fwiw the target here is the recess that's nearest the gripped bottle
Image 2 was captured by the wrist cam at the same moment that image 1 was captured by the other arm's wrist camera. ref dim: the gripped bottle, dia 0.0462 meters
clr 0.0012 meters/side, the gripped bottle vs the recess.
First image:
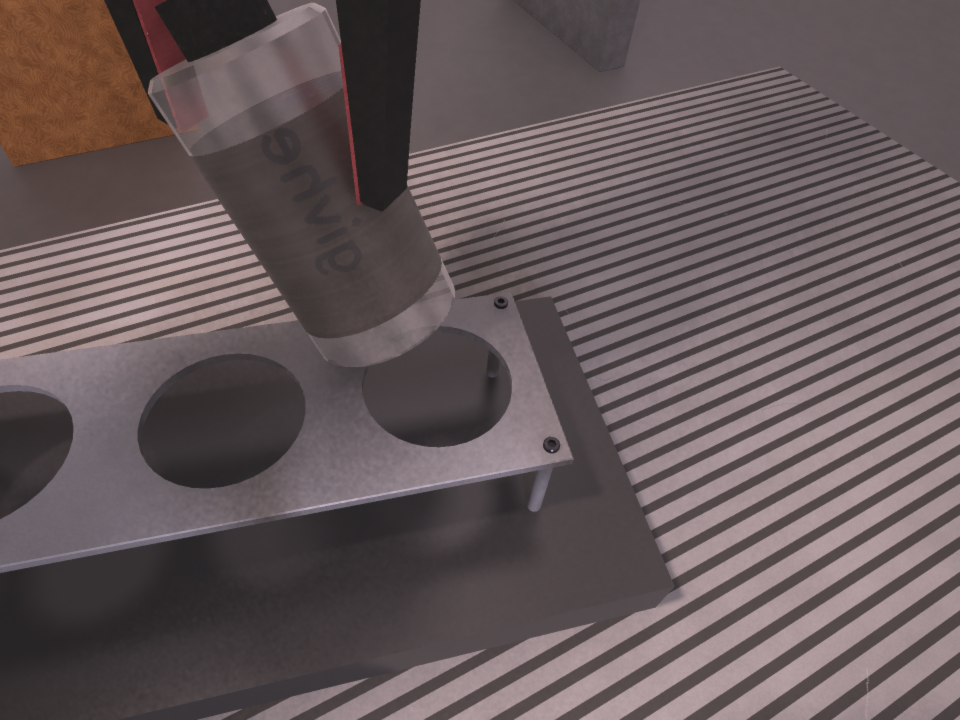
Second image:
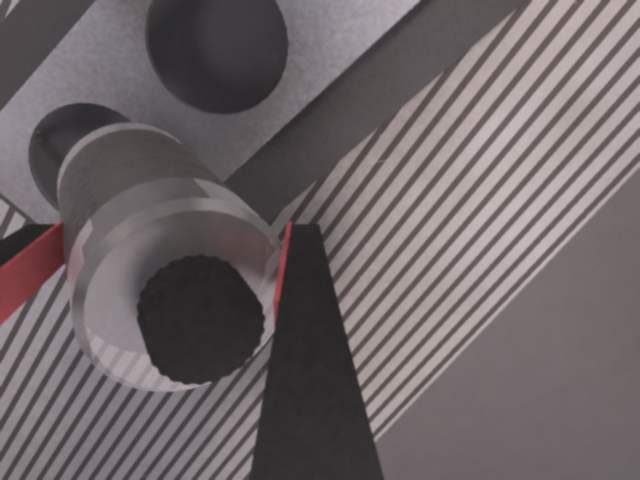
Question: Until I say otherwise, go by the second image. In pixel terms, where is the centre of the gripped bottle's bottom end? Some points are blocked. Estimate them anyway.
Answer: (132, 188)

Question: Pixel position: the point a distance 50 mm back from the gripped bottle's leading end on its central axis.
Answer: (160, 242)

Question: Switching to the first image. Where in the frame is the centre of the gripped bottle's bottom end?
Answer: (389, 321)

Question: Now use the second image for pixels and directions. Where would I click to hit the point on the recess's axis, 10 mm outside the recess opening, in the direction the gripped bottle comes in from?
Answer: (83, 176)

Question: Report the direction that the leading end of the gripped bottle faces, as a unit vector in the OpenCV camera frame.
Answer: [-0.46, -0.36, 0.81]

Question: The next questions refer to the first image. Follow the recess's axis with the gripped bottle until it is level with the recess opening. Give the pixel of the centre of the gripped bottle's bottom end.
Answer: (391, 353)

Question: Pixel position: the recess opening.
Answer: (437, 382)

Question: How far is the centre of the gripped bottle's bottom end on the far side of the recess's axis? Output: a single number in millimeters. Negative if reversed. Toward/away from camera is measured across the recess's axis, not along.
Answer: 13

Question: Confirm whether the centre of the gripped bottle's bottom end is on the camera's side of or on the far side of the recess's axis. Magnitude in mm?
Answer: far side, 13 mm

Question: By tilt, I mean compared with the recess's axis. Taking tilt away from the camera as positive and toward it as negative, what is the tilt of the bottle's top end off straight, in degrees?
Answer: +16.4°

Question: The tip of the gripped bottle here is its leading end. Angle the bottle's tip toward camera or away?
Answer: away

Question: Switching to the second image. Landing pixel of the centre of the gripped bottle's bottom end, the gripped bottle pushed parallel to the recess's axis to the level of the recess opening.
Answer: (146, 174)

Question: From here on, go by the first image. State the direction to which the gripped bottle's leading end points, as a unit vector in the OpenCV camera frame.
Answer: [0.35, 0.74, 0.57]

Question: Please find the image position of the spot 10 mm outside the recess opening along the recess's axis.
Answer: (438, 363)

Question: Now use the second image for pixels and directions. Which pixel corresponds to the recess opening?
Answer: (94, 168)

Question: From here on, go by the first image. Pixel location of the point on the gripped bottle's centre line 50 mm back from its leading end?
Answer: (308, 176)

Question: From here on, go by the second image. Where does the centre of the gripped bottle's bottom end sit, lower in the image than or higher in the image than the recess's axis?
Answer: lower

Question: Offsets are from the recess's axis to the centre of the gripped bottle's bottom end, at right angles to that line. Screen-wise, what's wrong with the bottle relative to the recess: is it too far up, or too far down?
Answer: It's too far down on the screen.
